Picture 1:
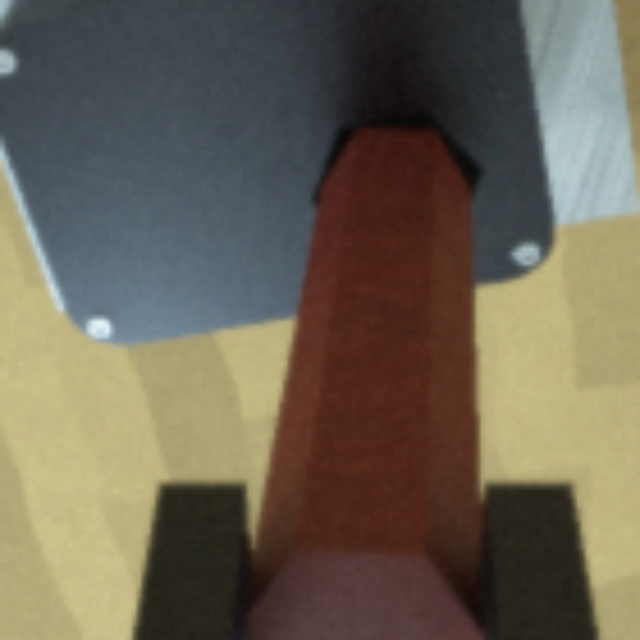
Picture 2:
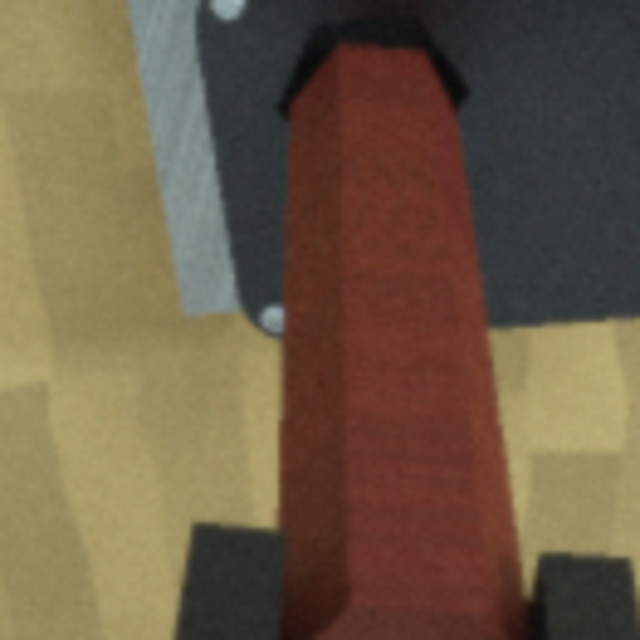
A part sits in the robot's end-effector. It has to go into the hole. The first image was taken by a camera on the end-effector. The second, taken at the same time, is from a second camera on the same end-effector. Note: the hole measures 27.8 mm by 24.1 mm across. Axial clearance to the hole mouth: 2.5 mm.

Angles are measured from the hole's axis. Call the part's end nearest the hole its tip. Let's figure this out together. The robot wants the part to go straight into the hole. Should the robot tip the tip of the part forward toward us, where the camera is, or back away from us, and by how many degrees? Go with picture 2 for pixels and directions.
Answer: Back away from us, 6 degrees.
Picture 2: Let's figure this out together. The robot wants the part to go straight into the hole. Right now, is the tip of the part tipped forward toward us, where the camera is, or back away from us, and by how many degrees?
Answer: Forward toward us, 6 degrees.
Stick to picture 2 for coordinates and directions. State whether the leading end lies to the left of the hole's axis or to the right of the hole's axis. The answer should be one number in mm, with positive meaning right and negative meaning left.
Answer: +0.2
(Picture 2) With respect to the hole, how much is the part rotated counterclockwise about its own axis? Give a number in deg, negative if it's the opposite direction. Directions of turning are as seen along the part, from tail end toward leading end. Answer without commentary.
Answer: -12
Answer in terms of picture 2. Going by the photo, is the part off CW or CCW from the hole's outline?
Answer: It's off 12° CW.
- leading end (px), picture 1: [396, 189]
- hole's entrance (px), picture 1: [397, 186]
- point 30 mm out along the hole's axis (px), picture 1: [402, 292]
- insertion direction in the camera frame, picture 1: [0.00, -0.53, 0.85]
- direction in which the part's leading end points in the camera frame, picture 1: [0.05, -0.44, 0.89]
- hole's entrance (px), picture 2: [373, 99]
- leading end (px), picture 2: [374, 111]
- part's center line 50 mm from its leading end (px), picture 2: [386, 326]
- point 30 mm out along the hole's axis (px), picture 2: [368, 192]
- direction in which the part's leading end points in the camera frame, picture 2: [-0.04, -0.58, 0.81]
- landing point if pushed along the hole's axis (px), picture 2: [374, 104]
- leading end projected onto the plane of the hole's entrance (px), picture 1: [395, 181]
